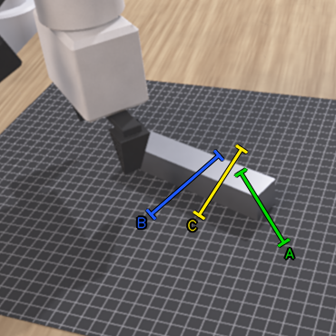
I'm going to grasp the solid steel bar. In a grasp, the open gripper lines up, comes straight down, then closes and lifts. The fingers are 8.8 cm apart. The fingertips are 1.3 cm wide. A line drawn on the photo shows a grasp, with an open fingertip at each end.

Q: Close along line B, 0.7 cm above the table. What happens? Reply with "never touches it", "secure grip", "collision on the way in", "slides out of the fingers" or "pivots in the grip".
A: secure grip
